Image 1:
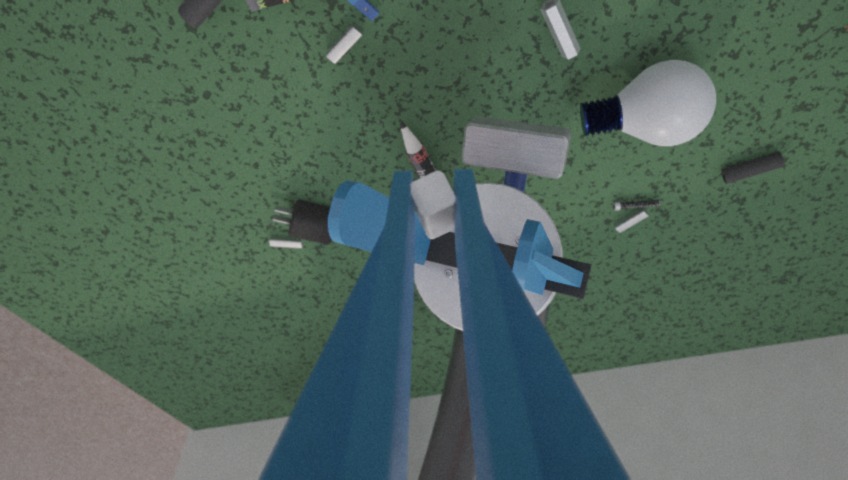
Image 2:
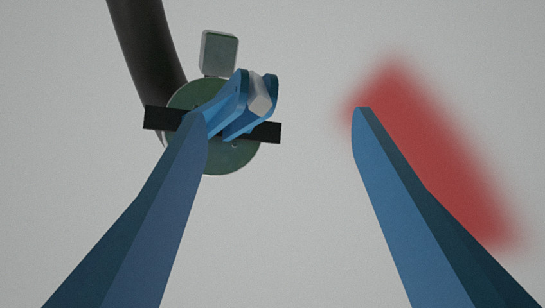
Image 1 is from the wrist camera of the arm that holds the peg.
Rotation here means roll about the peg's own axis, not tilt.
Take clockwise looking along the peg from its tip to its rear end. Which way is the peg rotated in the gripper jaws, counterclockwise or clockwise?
clockwise

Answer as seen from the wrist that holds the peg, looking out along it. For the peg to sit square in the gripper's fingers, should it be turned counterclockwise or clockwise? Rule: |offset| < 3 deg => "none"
clockwise

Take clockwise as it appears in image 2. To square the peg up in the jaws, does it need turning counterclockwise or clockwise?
counterclockwise
